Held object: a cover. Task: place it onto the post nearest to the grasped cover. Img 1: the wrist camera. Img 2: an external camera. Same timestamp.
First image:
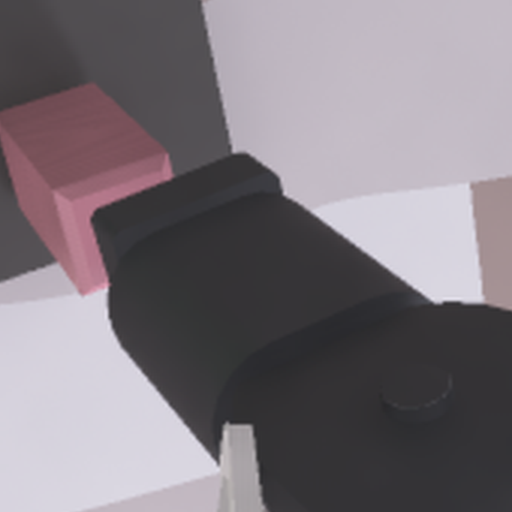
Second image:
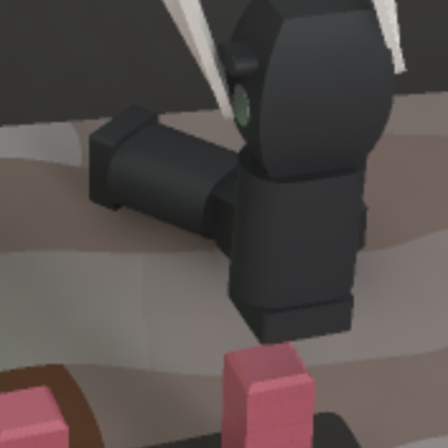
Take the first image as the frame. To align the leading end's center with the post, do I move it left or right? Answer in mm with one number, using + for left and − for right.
+5.0
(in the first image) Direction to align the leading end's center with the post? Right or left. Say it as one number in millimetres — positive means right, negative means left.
-5.0
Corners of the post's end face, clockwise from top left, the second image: x=232, y=350, x=286, y=341, x=306, y=373, x=252, y=383
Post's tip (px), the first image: x=127, y=229
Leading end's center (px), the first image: x=189, y=255
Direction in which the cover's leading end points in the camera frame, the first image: [-0.42, -0.39, 0.82]
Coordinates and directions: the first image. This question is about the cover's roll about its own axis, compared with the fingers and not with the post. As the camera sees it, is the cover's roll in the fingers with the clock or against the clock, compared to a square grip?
against the clock
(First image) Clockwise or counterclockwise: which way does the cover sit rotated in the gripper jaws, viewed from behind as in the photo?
Counterclockwise
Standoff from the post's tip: 16.1 mm
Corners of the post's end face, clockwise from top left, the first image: x=70, y=201, x=162, y=170, x=182, y=255, x=93, y=287
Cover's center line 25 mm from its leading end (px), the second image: x=295, y=235
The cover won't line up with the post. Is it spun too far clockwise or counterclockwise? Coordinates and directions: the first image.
It's spun 1.9° too far counterclockwise.
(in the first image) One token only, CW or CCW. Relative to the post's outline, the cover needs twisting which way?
CW
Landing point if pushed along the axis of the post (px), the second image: x=286, y=359
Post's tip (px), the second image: x=269, y=361
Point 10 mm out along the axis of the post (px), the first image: x=147, y=251
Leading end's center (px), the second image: x=288, y=312
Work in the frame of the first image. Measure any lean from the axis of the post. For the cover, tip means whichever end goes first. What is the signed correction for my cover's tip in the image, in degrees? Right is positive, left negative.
2.3°
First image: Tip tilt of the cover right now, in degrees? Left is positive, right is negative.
+2.3°
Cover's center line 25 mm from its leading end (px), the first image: x=257, y=318
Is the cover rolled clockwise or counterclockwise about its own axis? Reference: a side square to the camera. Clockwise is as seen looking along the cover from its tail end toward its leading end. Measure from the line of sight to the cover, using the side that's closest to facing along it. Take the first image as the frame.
Clockwise
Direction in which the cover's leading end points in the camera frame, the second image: [-0.10, 0.78, 0.62]
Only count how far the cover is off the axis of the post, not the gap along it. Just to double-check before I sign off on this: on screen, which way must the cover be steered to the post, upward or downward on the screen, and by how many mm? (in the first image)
Downward, 0.9 mm
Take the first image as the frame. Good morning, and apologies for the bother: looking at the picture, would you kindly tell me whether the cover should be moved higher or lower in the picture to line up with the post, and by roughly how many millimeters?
Lower, by 0.9 mm
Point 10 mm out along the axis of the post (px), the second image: x=270, y=332
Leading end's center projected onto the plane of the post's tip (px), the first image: x=156, y=219
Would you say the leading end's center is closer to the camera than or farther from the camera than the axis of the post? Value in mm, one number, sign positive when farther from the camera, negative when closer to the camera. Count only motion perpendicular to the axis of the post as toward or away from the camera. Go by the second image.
+1.8
